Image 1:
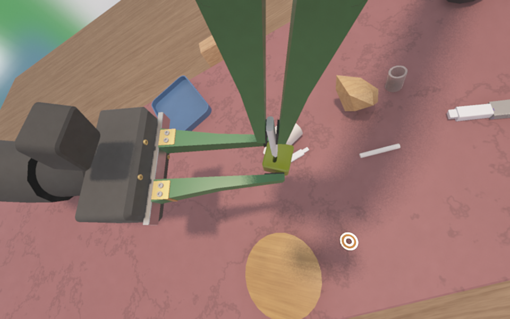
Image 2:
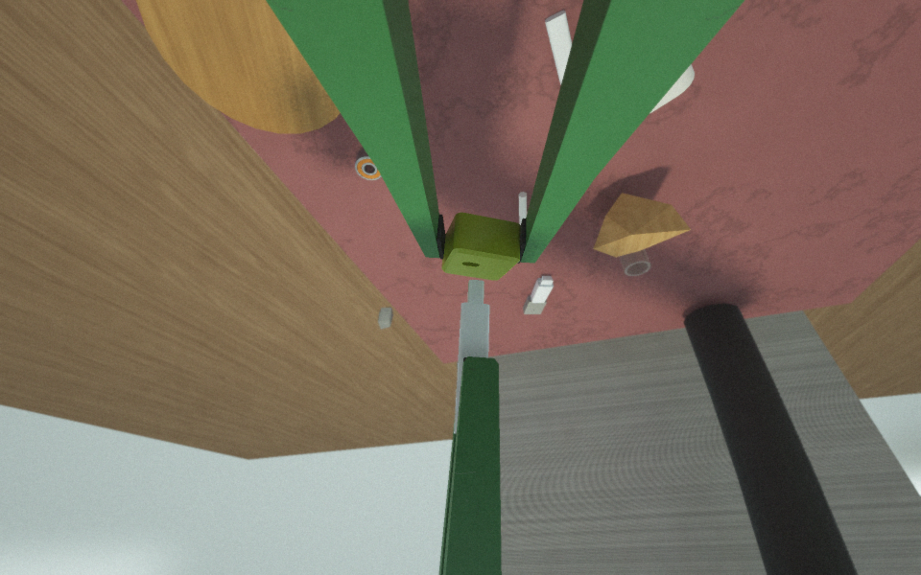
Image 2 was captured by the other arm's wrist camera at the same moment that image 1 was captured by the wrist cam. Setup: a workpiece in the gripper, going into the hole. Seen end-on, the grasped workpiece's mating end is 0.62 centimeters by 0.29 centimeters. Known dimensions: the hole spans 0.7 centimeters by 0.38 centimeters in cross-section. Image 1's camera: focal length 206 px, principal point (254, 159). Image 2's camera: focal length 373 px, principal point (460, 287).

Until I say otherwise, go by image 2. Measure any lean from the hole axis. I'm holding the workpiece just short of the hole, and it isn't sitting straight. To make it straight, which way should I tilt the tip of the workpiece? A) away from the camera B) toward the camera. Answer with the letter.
B
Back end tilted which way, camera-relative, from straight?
Toward the camera.
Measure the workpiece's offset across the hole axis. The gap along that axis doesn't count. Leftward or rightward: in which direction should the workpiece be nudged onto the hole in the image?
Leftward
